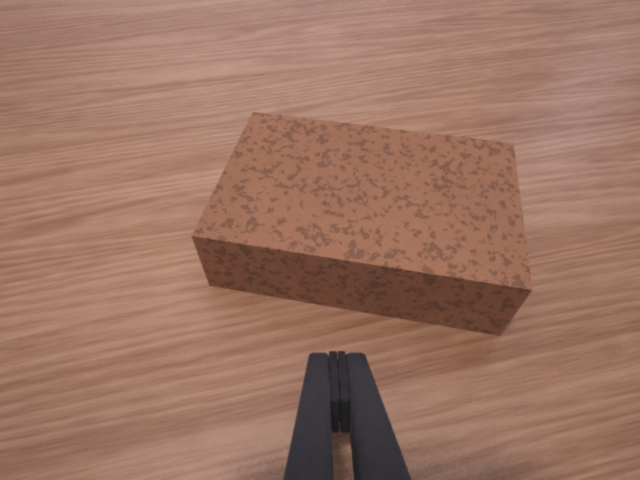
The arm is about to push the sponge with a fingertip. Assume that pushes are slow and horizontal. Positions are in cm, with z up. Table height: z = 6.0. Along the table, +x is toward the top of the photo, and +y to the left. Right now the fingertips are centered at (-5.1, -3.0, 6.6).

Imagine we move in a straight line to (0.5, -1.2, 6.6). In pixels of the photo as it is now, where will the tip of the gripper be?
(281, 215)

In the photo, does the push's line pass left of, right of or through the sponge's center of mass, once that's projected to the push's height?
Left of it

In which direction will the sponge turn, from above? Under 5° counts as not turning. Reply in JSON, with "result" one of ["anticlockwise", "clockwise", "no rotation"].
{"result": "clockwise"}
